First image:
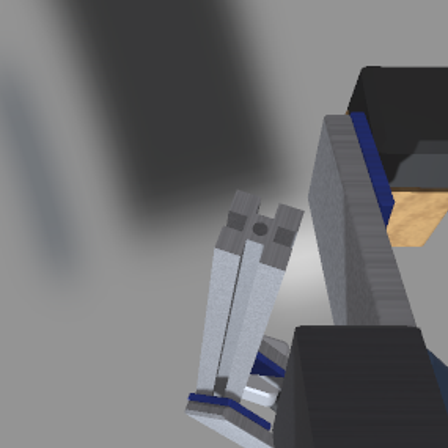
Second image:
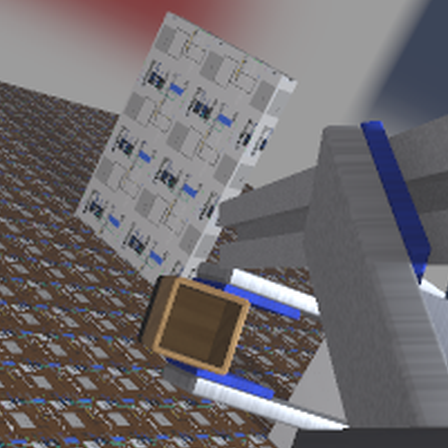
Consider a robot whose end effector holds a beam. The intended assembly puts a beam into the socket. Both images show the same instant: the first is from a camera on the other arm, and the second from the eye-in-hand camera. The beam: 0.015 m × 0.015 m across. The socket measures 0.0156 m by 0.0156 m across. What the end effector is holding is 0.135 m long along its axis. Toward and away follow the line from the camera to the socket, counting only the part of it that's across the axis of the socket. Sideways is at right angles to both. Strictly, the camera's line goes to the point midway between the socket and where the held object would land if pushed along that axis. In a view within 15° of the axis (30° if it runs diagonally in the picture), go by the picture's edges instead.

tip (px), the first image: (260, 229)
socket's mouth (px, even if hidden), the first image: (372, 207)
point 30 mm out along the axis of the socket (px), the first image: (340, 270)
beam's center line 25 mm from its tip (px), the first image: (248, 279)
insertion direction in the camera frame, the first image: [0.02, -0.53, -0.85]
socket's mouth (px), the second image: (200, 325)
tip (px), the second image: (251, 235)
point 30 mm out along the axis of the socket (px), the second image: (226, 334)
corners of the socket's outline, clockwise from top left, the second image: (179, 282), (243, 304), (221, 369), (158, 347)
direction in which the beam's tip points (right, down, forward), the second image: [-0.05, 0.05, 1.00]
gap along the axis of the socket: 2 mm
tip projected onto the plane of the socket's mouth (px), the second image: (249, 235)
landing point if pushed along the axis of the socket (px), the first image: (261, 223)

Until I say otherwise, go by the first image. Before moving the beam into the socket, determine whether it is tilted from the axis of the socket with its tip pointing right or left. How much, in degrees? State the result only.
0.0°

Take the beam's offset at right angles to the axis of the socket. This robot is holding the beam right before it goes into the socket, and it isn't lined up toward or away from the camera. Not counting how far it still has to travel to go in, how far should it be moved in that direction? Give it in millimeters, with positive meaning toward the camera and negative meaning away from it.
-13 mm

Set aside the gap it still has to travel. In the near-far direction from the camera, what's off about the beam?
It's too near the camera.

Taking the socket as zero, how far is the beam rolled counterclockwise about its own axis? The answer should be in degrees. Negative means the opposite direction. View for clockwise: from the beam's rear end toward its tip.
20.4

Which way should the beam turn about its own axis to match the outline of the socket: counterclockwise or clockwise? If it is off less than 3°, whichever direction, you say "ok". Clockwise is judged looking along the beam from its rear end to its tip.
clockwise

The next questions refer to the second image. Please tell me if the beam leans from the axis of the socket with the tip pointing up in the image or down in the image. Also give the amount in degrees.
0.0°

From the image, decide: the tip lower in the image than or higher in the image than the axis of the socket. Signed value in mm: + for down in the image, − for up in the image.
-21

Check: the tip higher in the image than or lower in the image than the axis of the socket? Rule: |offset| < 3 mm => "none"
higher
